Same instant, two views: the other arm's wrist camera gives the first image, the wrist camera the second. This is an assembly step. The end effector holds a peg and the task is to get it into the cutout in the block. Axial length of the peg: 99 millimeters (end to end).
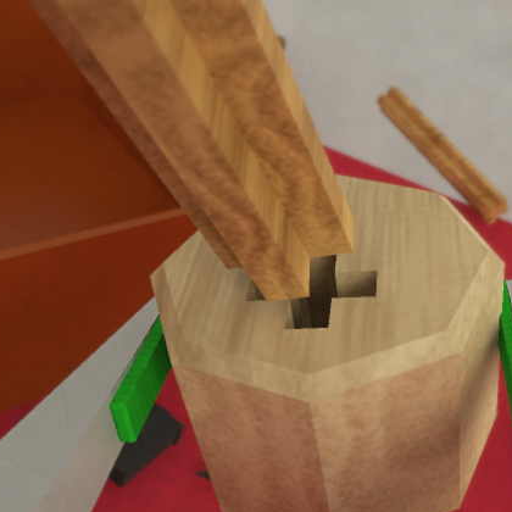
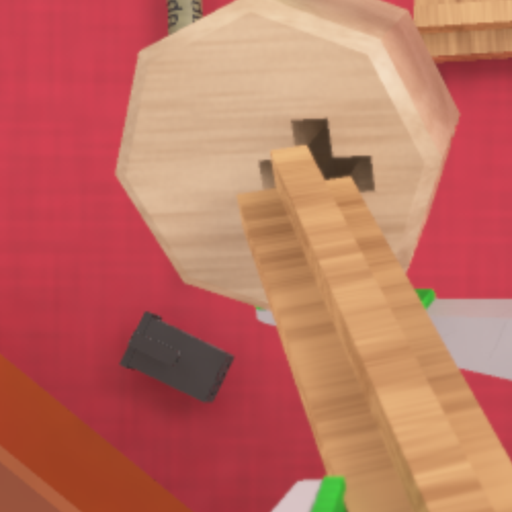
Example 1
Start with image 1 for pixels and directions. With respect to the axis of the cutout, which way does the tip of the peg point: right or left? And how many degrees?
12° right
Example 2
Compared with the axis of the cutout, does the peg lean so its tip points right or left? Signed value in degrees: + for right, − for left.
+12
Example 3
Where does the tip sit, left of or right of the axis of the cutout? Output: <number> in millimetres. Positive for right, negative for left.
-2
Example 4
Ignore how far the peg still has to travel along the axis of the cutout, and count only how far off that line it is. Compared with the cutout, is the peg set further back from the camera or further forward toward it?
Further back
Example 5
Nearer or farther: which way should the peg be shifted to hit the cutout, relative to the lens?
Nearer
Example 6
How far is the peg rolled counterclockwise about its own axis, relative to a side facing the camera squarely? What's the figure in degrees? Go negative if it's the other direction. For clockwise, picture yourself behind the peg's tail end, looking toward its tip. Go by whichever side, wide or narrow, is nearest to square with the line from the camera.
-26
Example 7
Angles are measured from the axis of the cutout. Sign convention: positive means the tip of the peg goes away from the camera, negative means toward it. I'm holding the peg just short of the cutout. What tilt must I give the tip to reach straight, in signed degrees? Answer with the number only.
-18
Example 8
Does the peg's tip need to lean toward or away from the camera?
It needs to lean toward the camera.
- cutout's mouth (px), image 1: (312, 285)
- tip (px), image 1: (290, 244)
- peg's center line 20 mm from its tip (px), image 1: (227, 133)
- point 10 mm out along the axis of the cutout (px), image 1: (302, 218)
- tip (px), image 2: (296, 202)
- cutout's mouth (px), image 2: (317, 176)
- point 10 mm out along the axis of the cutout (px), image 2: (303, 194)
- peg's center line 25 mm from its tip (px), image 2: (331, 278)
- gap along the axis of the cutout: 5 mm
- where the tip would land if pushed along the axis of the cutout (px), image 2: (303, 192)
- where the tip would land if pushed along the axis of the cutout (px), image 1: (296, 275)
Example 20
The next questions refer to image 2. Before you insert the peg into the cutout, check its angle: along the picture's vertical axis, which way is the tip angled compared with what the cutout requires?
Up
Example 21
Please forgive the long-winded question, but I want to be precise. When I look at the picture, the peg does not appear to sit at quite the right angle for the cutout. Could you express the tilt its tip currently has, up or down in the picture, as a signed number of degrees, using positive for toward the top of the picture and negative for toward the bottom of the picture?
+7°
